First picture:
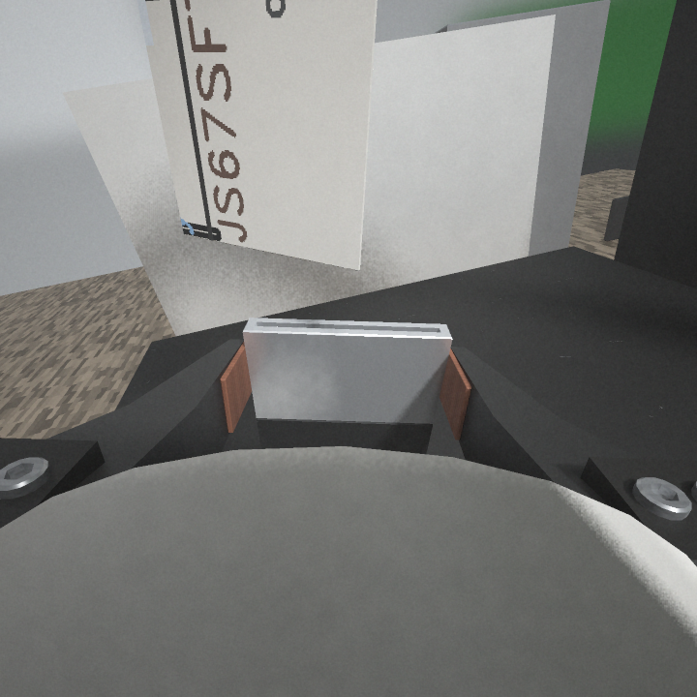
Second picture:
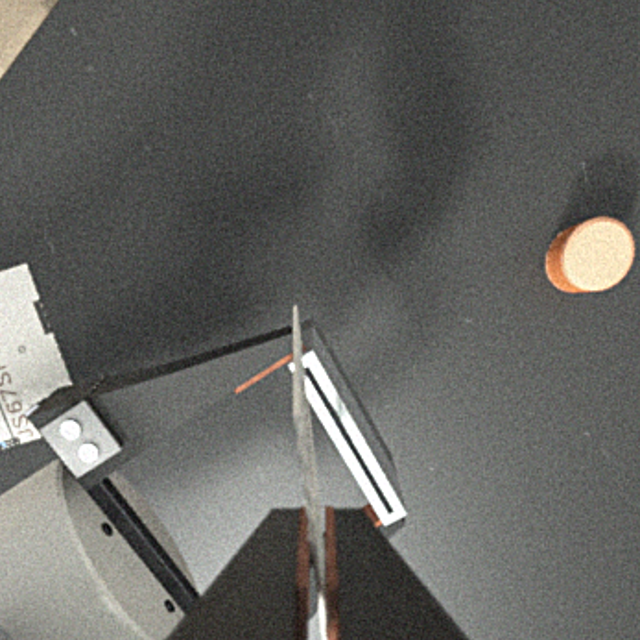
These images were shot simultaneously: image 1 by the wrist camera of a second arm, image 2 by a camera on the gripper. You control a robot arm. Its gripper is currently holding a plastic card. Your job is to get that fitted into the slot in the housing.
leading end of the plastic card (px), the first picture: (264, 250)
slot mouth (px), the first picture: (347, 327)
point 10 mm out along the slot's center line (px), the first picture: (348, 297)
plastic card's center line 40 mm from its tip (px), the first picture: (247, 54)
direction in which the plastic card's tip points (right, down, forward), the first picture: [-0.04, 0.84, 0.54]
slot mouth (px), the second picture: (350, 444)
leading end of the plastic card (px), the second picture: (307, 409)
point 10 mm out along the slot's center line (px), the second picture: (352, 456)
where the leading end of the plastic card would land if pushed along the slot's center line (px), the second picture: (308, 385)
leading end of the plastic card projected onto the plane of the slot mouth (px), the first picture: (272, 327)

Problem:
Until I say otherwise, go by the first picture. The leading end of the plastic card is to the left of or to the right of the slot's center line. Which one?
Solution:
left

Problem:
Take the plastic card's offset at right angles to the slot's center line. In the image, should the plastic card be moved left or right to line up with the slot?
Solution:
Right

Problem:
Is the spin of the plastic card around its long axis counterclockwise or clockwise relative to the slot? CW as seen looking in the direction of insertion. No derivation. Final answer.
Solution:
clockwise

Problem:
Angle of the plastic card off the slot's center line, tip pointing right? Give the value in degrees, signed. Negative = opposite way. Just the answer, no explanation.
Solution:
-1.0

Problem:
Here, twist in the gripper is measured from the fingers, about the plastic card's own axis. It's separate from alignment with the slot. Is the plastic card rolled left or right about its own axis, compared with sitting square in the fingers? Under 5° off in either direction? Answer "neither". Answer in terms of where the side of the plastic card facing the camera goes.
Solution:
right

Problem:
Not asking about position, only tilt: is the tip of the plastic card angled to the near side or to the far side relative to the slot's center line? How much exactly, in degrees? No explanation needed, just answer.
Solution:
near side, 1.4°

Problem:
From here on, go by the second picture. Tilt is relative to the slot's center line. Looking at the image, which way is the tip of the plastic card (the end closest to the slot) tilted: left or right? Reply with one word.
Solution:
left

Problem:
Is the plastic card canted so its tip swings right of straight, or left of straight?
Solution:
Left

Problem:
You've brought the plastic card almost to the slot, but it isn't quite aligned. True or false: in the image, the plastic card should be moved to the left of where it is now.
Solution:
False

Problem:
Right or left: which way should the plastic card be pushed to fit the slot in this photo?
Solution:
It should be pushed to the right.
